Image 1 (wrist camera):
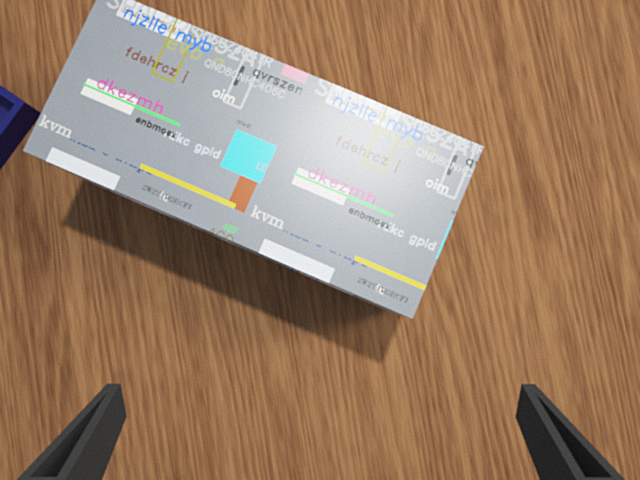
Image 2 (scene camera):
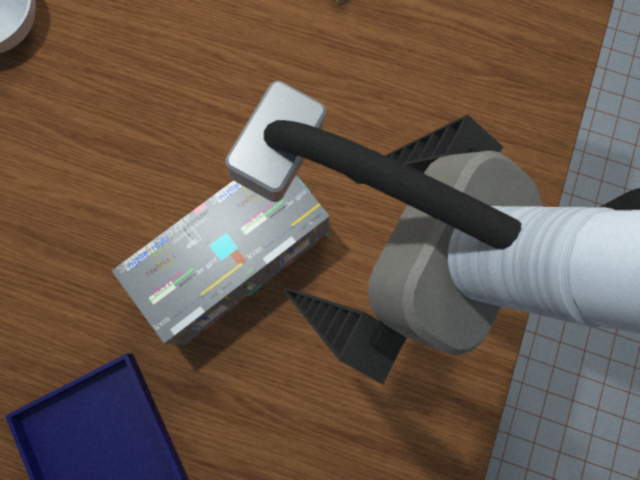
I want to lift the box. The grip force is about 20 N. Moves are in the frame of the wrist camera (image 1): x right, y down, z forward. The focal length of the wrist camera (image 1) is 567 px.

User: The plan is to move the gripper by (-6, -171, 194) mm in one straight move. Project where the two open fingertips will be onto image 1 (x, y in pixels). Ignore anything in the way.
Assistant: (230, 9) and (390, 9)

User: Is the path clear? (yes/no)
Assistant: no

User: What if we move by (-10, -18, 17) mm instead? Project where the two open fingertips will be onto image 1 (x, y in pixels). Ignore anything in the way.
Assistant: (109, 315) and (459, 315)

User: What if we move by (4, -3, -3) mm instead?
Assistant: (135, 389) and (538, 390)

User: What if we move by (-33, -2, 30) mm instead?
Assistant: (44, 363) and (365, 364)

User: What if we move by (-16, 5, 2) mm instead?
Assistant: (58, 420) and (447, 420)

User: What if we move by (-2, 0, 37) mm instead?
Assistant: (160, 366) and (469, 366)
